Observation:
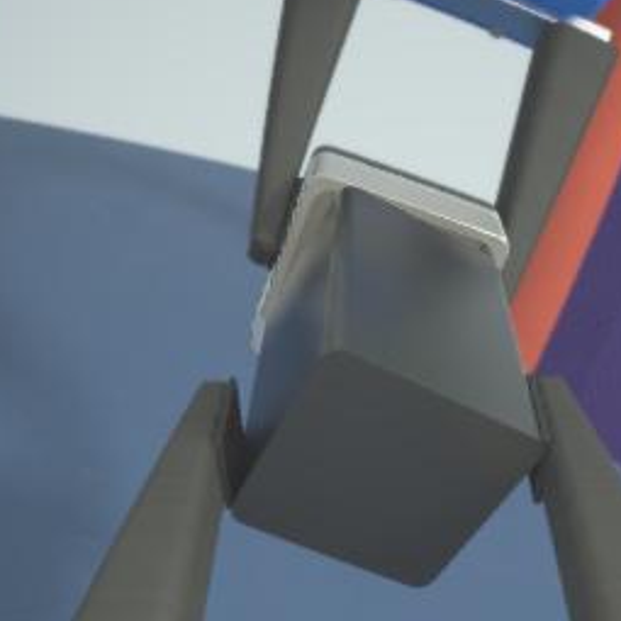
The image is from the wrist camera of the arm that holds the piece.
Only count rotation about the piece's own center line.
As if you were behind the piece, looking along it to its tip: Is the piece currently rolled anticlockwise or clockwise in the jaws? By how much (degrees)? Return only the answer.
clockwise, 30 degrees
